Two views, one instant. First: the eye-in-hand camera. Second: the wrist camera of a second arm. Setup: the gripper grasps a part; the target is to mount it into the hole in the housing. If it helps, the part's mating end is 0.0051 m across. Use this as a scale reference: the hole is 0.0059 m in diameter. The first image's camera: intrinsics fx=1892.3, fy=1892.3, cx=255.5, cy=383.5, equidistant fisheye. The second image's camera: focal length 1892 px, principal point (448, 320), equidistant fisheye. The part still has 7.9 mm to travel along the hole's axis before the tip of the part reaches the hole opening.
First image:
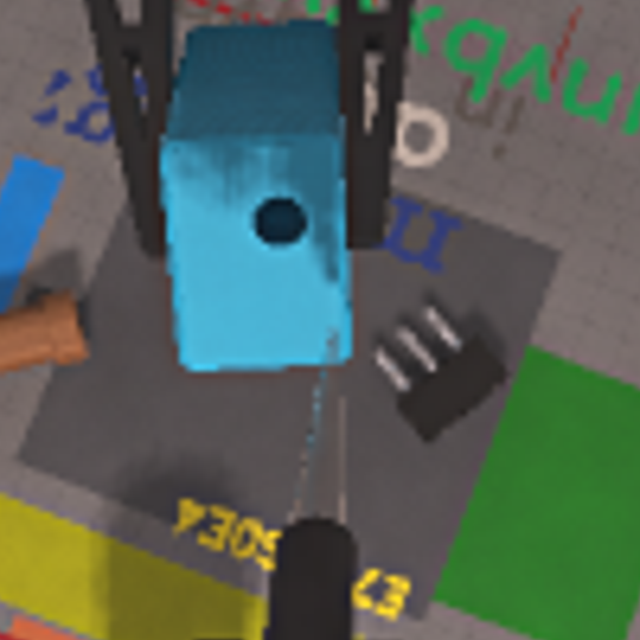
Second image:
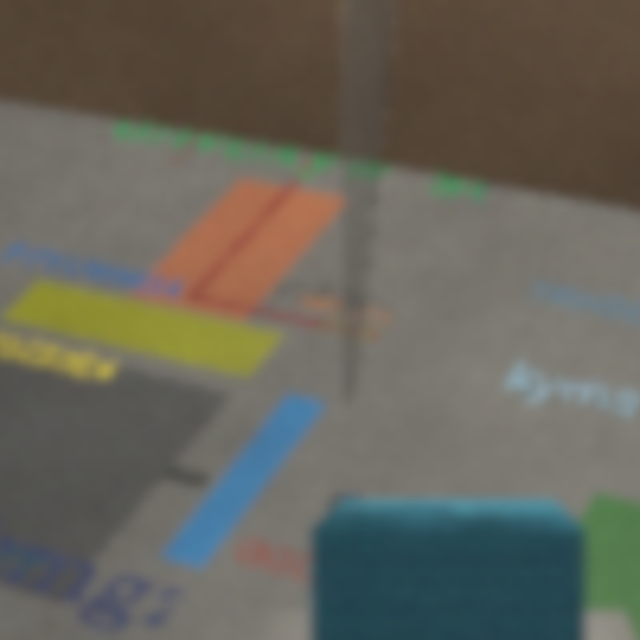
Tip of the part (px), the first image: (333, 332)
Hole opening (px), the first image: (279, 222)
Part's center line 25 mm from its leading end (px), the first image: (323, 456)
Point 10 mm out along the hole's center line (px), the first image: (278, 260)
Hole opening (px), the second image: (412, 509)
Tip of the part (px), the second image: (349, 403)
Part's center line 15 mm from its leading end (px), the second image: (358, 217)
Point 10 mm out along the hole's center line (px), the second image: (412, 375)
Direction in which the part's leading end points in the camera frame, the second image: [-0.05, 1.00, -0.07]
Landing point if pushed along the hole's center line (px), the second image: (349, 503)
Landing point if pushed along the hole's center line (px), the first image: (333, 300)
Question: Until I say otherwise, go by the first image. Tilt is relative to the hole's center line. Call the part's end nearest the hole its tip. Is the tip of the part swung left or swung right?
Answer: It's swung right.
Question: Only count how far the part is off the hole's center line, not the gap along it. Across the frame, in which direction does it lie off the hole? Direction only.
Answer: right
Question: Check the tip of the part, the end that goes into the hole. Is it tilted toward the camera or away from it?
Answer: Toward the camera
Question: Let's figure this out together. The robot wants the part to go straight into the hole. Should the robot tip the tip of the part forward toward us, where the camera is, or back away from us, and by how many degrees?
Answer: Back away from us, 2 degrees.
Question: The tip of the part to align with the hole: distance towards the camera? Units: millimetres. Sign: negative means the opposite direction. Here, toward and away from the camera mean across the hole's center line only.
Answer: 9
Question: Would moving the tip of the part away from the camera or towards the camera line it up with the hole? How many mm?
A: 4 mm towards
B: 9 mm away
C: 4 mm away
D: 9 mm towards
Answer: D
